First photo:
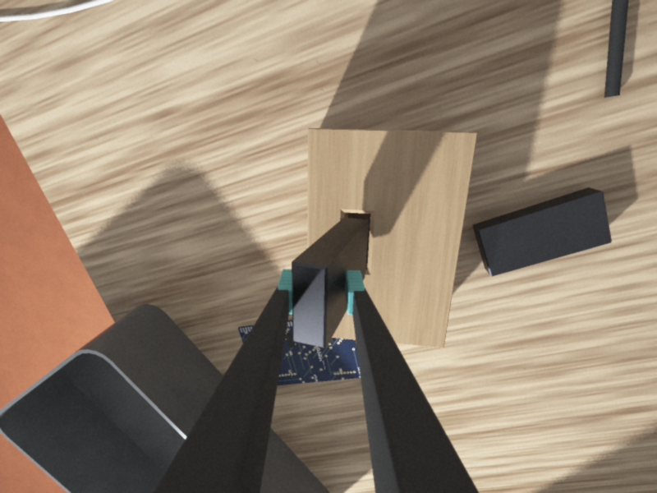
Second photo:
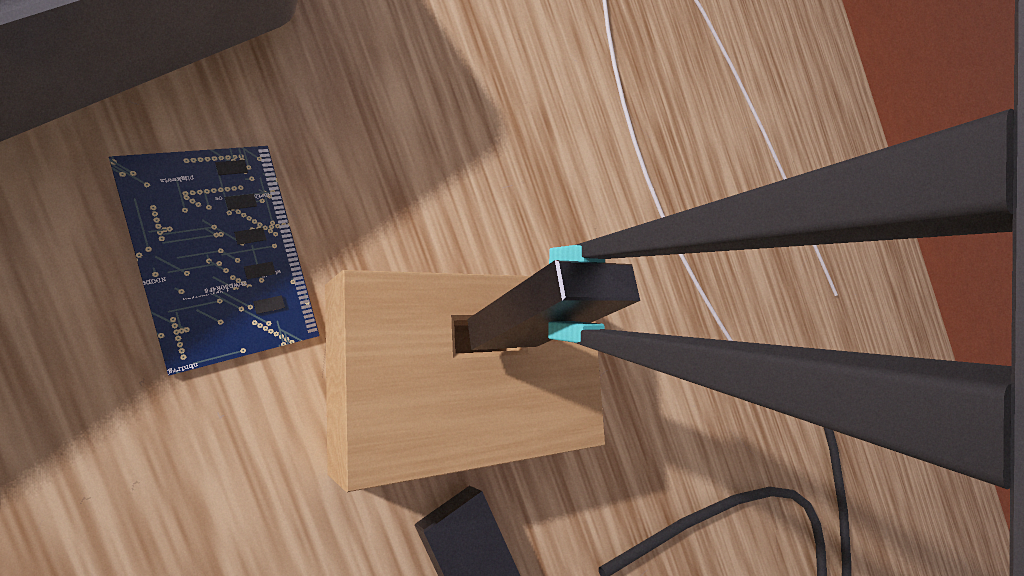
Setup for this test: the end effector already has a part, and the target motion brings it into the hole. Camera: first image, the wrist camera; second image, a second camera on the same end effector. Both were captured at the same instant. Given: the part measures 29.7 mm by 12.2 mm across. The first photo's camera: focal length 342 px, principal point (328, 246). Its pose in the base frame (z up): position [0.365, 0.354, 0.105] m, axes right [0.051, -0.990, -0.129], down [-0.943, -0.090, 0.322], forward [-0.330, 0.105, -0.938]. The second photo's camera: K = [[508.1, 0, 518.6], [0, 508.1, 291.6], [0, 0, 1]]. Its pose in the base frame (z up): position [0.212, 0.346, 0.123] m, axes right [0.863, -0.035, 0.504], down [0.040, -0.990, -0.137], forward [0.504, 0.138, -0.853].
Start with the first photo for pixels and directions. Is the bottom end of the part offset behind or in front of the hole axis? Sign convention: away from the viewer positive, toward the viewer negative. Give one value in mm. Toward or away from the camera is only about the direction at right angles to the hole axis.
-0.5
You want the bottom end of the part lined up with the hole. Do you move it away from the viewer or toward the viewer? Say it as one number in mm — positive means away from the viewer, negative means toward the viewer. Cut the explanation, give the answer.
+0.5
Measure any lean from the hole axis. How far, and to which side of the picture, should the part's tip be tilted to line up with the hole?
11° to the left
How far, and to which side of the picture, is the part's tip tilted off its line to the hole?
11° to the right
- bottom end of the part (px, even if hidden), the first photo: (355, 247)
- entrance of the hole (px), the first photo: (355, 242)
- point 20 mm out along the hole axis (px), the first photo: (353, 256)
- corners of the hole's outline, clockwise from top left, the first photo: (344, 213), (370, 214), (367, 271), (342, 269)
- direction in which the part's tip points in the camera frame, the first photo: [0.31, -0.30, 0.90]
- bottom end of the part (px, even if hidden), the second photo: (502, 333)
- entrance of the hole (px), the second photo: (491, 335)
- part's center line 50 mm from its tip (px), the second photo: (574, 294)
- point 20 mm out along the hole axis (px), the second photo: (515, 332)
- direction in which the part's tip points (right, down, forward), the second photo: [-0.49, 0.32, 0.81]
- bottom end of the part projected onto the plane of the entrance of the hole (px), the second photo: (492, 335)
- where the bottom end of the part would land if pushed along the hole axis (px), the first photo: (355, 242)
